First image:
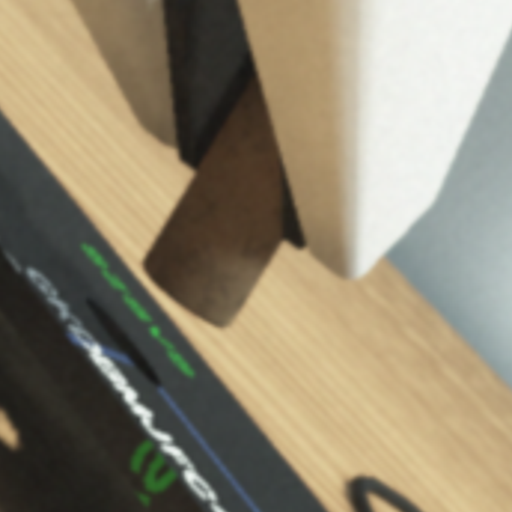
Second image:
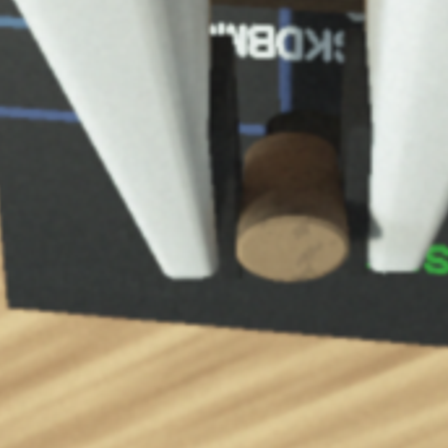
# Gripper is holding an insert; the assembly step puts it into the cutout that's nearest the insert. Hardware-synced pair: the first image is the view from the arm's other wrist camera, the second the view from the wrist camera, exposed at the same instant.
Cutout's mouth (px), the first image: (123,342)
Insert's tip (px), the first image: (183,297)
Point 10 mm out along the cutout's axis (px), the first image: (209,258)
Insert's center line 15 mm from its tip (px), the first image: (275,146)
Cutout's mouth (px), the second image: (309,134)
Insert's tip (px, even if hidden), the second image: (291,157)
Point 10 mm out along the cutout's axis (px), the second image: (294,178)
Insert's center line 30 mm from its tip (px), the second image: (293,247)
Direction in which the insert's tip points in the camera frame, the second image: [-0.04, -0.15, 0.99]
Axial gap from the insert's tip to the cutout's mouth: 6 mm
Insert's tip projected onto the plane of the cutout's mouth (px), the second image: (301,131)
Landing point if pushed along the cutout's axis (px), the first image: (129,350)
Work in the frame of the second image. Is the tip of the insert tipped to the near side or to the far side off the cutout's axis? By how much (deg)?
Far side, 16°
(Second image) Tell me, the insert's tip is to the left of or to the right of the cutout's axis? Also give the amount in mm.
Left, 1 mm
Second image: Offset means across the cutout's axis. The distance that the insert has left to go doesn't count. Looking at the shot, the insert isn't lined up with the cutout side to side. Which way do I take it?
Right
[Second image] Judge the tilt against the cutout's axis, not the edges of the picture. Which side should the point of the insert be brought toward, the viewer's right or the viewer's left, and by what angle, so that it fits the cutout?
The viewer's right, 6°
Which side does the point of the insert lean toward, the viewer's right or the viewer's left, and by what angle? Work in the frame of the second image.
The viewer's left, 6°
